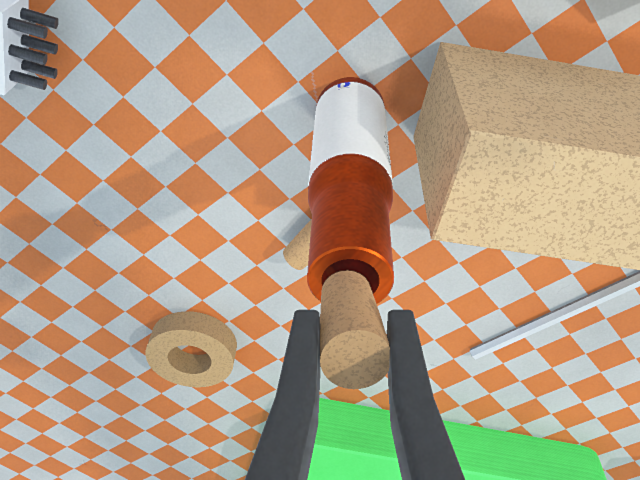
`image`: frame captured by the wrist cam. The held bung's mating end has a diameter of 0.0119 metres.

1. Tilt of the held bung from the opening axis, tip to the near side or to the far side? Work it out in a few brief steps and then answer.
Tip at x=346, y=292
20 mm back along its center line: x=354, y=348
If it were straight, that would be at x=345, y=367
The difference has a component of 16.8 px to the near side
At about 3.61 px/mm, that's 16.8 / 3.61 = 4.7 mm
Its tail end leans asin(4.7 / 20) = 14° that way, so its tip points to the far side
Final answer: far side

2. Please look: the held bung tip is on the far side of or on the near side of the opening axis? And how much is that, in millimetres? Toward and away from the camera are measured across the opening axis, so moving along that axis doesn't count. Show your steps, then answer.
Tip at x=346, y=292, opening at x=350, y=281
Gap along the axis ≈ 3.1 mm
Pushed straight in, it lands at x=346, y=282
Its miss has a component of 1.1 px to the far side
Scale that way ≈ 3.44 px/mm
Offset = 1.1 / 3.44 = 0.3 mm
Final answer: far side, 0.3 mm

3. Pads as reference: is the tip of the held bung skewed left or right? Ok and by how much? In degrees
left, 5 deg

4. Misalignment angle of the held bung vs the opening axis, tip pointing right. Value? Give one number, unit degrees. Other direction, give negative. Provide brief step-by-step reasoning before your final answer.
Tip at x=346, y=292
20 mm back along its center line: x=354, y=348
If it were straight, that would be at x=345, y=367
The difference has a component of 8.9 px right
At about 5.52 px/mm, that's 8.9 / 5.52 = 1.6 mm
Its tail end leans asin(1.6 / 20) = 5° that way, so its tip points left
Final answer: -5
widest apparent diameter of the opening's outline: 58 px
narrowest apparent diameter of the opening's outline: 43 px
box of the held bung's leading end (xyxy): [321, 270, 370, 313]
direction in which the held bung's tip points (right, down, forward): [-0.04, -0.43, 0.90]
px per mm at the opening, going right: 4.7
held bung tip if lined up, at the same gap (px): x=350, y=291
